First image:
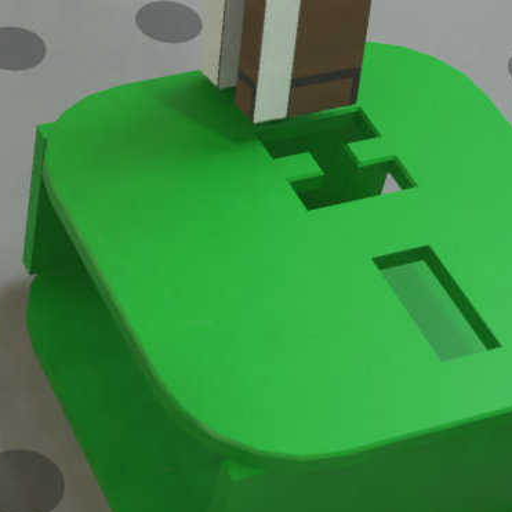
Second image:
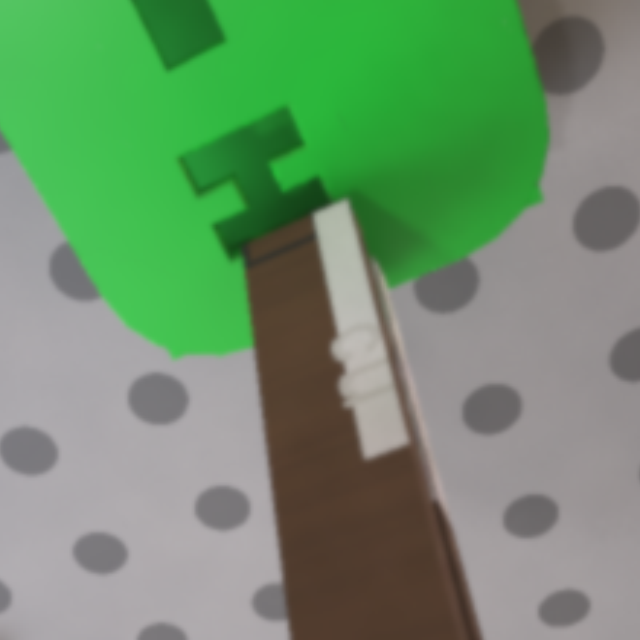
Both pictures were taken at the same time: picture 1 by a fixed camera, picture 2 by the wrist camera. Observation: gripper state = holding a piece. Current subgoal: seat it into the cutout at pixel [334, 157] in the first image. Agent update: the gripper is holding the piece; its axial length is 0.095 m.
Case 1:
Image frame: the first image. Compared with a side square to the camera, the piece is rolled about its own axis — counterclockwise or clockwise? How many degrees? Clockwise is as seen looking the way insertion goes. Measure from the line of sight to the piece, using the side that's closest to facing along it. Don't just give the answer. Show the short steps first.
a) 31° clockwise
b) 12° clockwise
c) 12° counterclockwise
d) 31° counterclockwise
Across its tip, its midline runs from [229, 98] to [324, 81]
Square to the camera, that would run from [223, 85] to [331, 95]
So it's rolled about 31° counterclockwise
Answer: d
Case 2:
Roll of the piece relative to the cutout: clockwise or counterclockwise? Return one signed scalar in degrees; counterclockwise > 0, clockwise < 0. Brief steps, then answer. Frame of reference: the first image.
Across its tip, its midline runs from [229, 98] to [324, 81]
Matched to the cutout, that would run from [229, 98] to [324, 81]
So it's rolled about 0°
Answer: 0
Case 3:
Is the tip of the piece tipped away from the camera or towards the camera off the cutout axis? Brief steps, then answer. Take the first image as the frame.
Tip at [277, 90]
10 mm back along its center line: [285, 21]
If it were straight, that would be at [291, 31]
The difference has a component of 9.3 px away from the camera
At about 4.71 px/mm, that's 9.3 / 4.71 = 2.0 mm
Its tail end leans asin(2.0 / 10) = 12° that way, so its tip points towards the camera
Answer: towards
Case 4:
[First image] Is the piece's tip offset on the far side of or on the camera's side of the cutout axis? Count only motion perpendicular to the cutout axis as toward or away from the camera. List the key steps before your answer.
The first image: tip at [277, 90], cutout at [334, 157]
The second image: tip at [315, 263], cutout at [258, 186]
Let g be the gap along the axis, d the offset away from the first image's camera, and s the offset to the right in the first image
s ≈ -9.5 mm
In the first image it looks 6.7 mm out along the axis: 0.76 g + 0.65 d + 0.02 s = 6.7
In the second image it looks 10.4 mm out along the axis: 0.33 g + 0.92 d - 0.22 s = 10.4
Solving: g = 1.9 mm, d = 8.3 mm
Answer: far side
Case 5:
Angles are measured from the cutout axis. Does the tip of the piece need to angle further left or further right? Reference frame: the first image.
Further left
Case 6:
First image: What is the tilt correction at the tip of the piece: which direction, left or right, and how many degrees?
Left, 6°
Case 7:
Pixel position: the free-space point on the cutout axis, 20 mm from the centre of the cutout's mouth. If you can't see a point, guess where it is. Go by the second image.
[261, 246]
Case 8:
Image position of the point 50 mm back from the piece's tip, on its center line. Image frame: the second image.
[372, 550]
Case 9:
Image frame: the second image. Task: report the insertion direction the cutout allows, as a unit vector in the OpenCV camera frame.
[-0.02, -0.59, 0.80]
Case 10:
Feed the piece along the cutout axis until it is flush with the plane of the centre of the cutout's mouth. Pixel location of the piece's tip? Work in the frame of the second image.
[314, 257]
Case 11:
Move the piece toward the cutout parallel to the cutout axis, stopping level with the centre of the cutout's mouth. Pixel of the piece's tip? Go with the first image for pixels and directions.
[274, 101]
